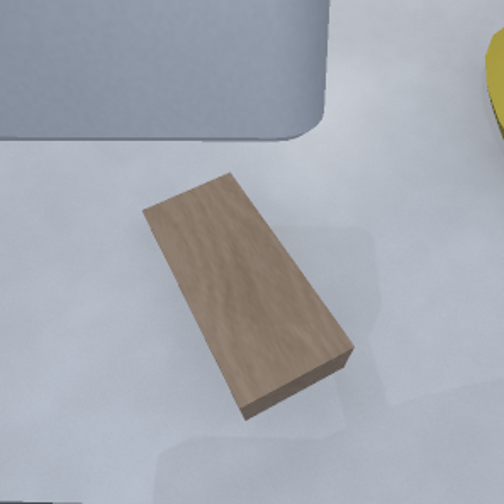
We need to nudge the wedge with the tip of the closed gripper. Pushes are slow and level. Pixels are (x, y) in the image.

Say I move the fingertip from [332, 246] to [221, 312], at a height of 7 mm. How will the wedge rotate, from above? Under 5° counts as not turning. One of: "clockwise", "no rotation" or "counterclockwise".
counterclockwise
